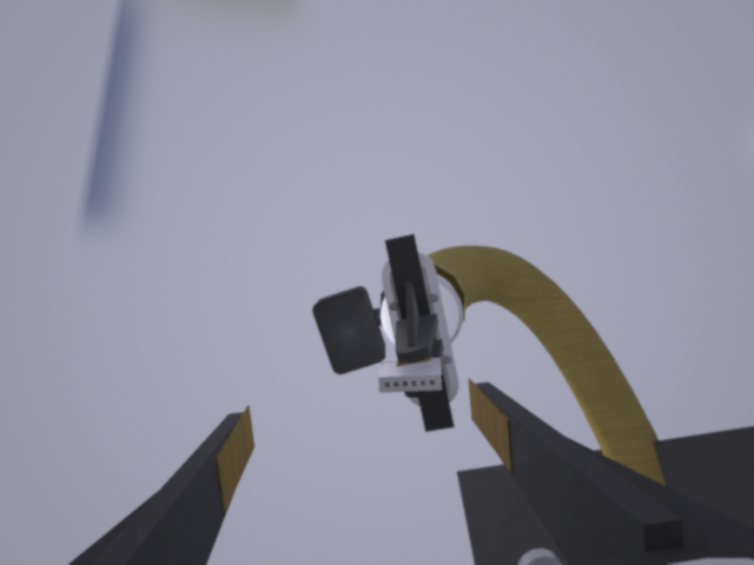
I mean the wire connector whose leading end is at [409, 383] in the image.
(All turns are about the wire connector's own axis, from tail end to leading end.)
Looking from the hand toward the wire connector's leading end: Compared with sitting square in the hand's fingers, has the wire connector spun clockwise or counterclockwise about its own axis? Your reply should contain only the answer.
Counterclockwise
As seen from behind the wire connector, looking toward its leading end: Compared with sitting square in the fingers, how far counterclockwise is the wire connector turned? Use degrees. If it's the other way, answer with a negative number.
7
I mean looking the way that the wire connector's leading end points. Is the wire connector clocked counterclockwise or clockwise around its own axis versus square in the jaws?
Counterclockwise
